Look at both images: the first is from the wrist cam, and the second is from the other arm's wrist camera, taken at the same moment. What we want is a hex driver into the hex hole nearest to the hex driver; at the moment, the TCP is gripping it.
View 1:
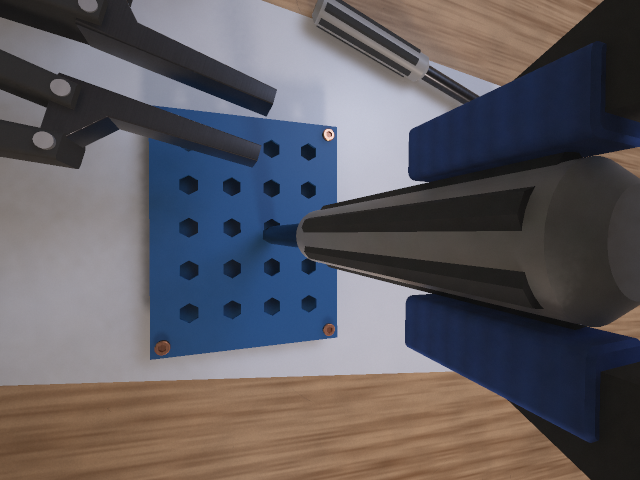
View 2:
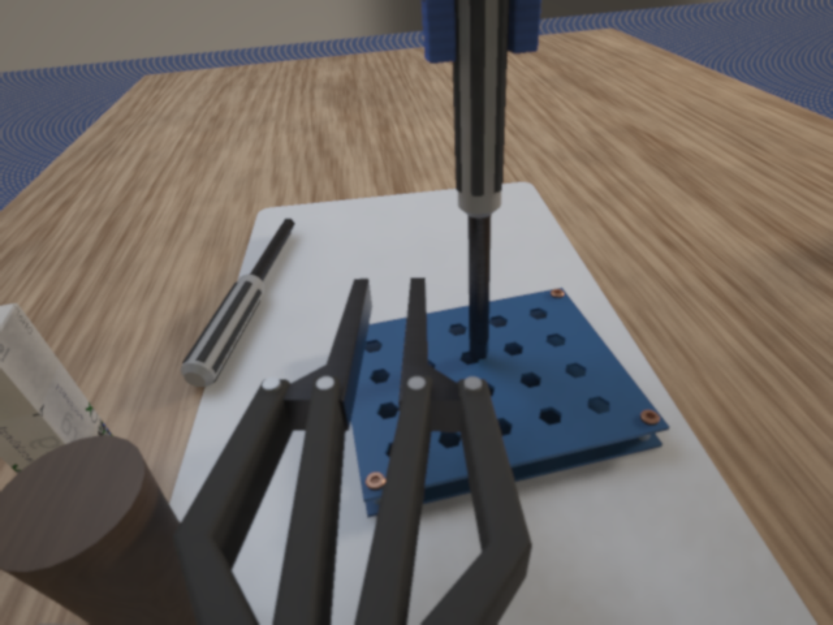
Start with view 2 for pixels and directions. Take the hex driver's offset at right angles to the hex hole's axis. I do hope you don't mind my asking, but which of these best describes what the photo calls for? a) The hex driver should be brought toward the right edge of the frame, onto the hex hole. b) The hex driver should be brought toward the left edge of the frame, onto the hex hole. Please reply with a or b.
b
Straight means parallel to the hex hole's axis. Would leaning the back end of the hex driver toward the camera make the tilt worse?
No
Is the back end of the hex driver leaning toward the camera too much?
No
